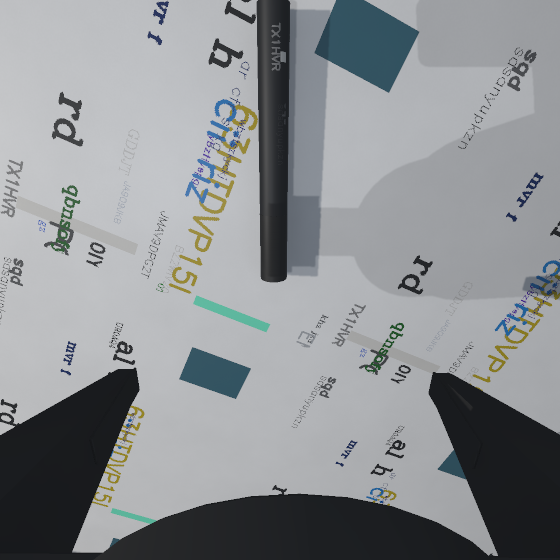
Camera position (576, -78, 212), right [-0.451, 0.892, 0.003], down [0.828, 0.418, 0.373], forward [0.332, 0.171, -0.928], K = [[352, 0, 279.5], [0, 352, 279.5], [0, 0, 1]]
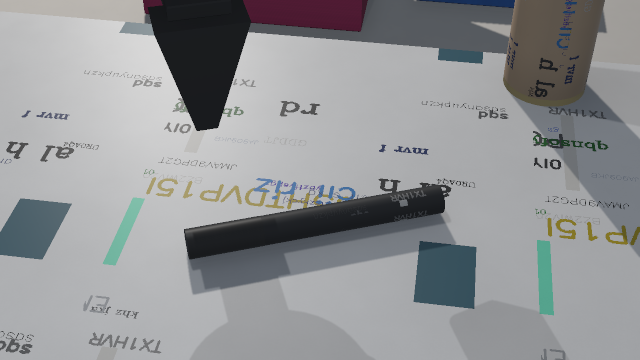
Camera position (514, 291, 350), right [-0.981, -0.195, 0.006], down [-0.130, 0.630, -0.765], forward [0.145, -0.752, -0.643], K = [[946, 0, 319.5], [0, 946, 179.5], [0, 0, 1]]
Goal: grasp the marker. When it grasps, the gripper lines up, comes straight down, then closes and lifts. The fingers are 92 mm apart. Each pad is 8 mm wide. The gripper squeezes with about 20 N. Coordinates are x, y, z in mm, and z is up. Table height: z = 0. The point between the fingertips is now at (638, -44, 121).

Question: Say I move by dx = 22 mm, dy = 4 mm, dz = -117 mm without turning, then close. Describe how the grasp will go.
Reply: The fingers miss it, and close on air.
